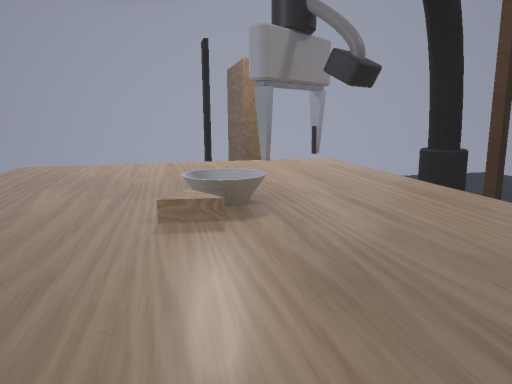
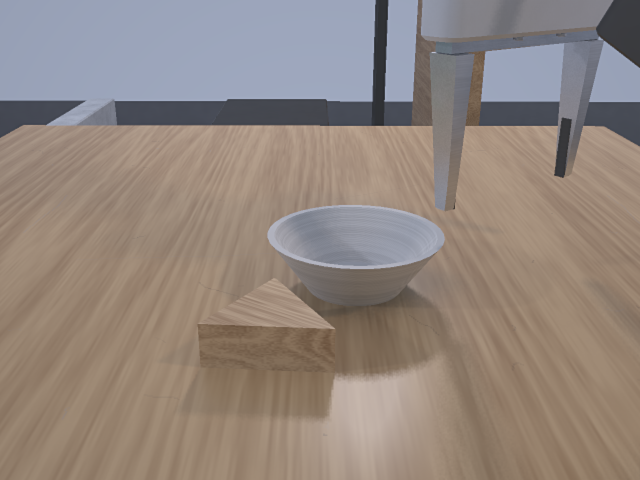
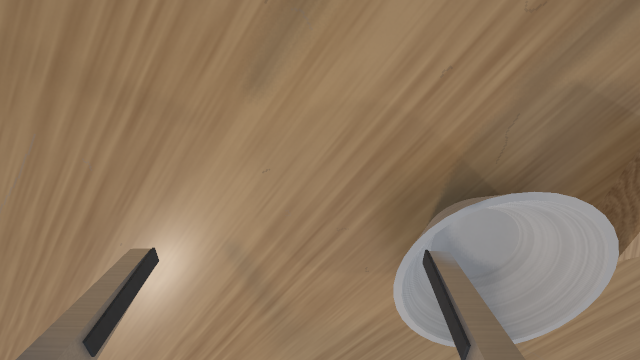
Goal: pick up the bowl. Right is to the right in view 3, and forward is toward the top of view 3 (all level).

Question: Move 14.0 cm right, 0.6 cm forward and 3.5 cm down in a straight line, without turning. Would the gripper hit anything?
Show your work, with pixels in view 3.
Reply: Path of the gripper's tip: [290, 255] to [622, 189]
Height above the table: 4.1 cm to 0.6 cm
After 6.0 cm, a finger hits the bowl at [593, 221].
Answer: Yes
